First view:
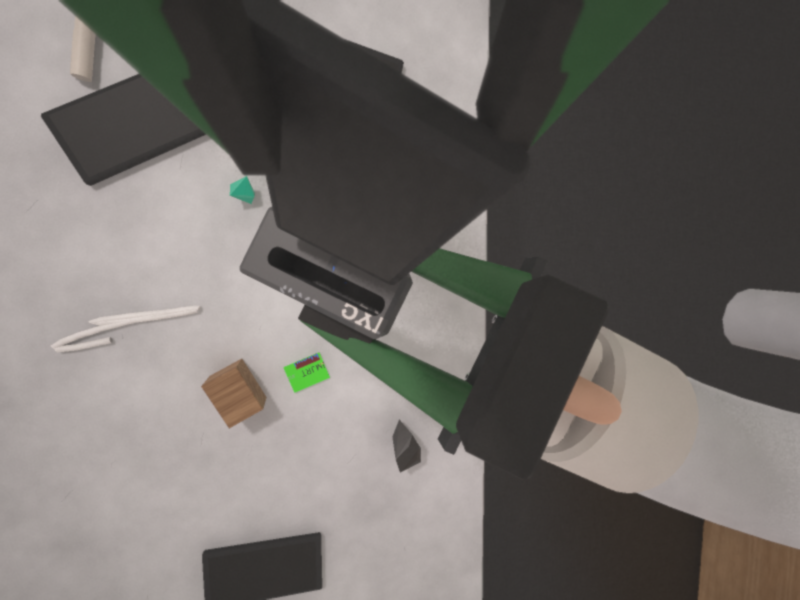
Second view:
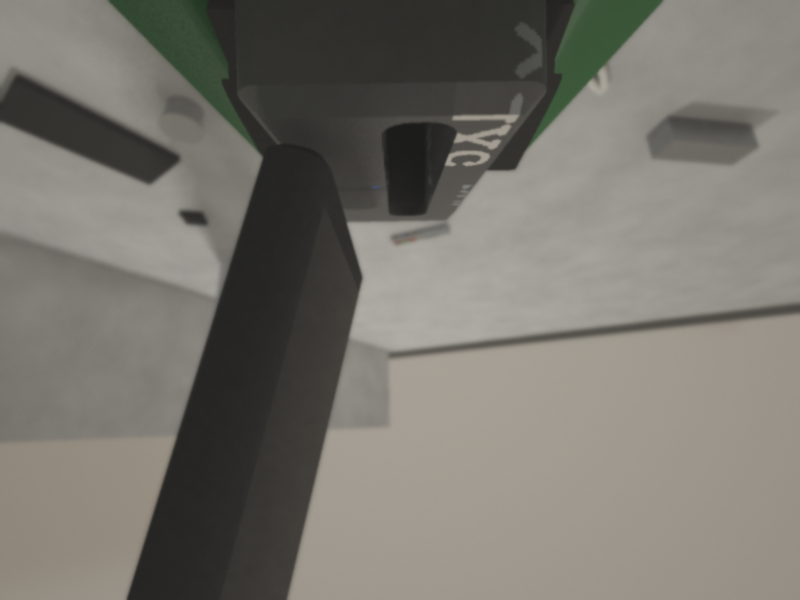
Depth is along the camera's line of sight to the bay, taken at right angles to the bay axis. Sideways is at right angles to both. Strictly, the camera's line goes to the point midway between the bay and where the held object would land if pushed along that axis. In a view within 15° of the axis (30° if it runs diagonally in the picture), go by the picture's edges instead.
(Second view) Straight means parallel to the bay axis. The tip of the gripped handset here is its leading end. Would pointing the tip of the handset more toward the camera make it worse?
No
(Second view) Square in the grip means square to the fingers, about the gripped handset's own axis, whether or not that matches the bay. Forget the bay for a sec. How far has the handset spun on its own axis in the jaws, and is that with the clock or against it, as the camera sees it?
27 degrees with the clock
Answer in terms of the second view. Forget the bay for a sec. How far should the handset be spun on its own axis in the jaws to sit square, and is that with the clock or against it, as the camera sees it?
27 degrees against the clock
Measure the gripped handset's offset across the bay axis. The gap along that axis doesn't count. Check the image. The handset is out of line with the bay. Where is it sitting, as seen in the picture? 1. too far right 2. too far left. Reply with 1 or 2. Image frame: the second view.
2
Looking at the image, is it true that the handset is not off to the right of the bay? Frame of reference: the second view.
Yes
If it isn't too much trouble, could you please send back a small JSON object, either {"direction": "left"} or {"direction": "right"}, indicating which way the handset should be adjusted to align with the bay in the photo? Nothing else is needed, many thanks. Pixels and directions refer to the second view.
{"direction": "right"}
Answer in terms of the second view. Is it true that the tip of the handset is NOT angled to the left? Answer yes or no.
yes
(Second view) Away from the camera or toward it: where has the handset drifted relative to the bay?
Toward it
